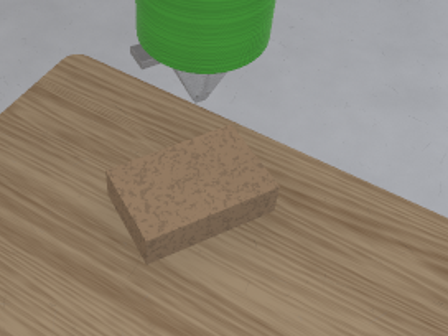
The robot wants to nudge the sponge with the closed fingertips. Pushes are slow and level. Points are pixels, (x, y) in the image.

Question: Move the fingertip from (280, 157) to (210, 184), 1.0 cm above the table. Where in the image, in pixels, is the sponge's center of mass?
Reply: (191, 191)

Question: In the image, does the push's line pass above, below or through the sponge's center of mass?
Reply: Through it

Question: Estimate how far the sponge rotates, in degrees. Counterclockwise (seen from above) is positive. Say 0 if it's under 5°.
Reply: 0
